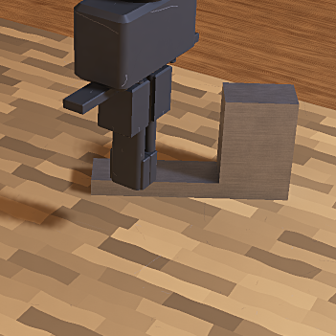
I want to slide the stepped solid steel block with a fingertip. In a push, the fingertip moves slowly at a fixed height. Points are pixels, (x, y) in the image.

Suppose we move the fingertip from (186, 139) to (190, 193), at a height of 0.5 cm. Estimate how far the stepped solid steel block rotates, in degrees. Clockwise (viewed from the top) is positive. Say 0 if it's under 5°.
-44
